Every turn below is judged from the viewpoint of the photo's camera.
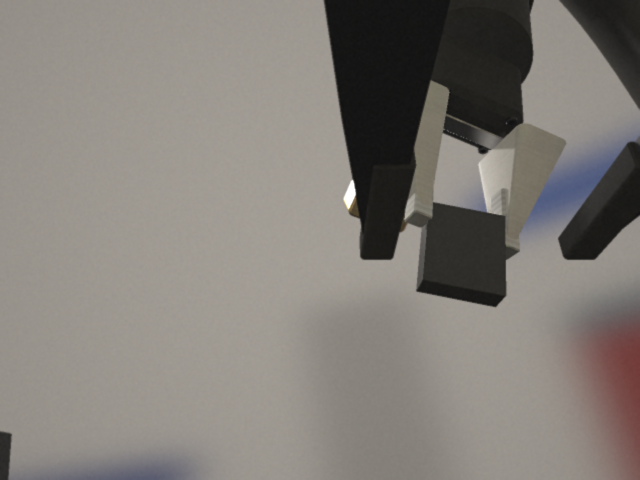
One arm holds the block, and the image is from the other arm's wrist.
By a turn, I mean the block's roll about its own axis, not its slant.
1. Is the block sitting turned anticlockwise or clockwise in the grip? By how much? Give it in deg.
Anticlockwise, 15.8°

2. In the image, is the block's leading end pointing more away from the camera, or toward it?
Toward

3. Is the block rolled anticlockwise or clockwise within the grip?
Anticlockwise
